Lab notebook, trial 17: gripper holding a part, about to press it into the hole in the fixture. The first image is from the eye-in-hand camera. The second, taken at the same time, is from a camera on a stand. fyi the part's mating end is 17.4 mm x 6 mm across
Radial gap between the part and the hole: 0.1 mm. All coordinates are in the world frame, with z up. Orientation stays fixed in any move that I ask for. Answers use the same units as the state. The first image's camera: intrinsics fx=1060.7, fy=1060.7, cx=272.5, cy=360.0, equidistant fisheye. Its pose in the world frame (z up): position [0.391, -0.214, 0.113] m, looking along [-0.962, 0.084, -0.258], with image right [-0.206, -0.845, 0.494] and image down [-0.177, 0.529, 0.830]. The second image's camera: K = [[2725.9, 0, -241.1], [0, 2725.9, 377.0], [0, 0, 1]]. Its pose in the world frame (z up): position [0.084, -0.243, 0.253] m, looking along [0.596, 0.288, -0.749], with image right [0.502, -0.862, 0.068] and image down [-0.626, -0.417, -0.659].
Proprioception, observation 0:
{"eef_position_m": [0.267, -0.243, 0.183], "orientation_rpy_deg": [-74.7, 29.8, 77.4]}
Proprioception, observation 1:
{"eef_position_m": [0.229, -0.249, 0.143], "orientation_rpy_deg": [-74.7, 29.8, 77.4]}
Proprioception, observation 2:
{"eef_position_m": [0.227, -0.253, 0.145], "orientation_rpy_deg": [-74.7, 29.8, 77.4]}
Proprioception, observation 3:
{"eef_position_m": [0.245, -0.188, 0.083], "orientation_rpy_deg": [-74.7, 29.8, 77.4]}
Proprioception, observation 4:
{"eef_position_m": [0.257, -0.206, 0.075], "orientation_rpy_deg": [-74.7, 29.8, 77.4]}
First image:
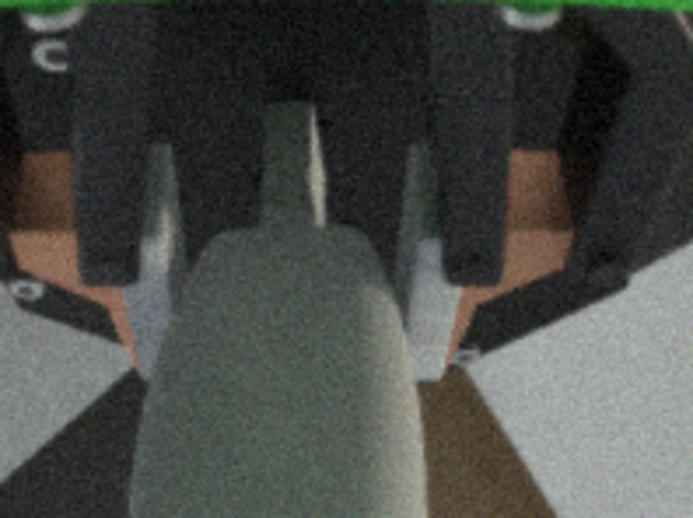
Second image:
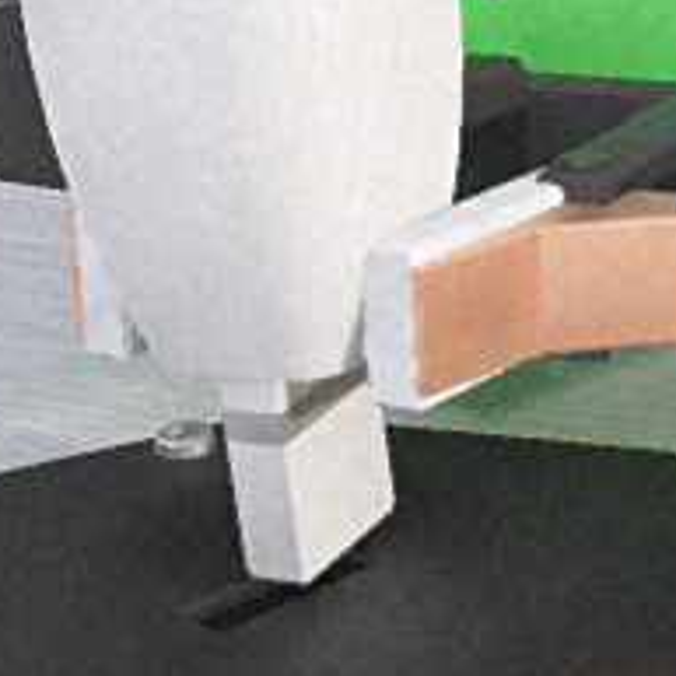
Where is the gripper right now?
[0.257, -0.206, 0.075]
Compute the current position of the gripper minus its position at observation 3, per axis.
[0.012, -0.018, -0.008]
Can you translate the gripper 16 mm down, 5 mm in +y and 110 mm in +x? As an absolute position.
[0.367, -0.201, 0.059]
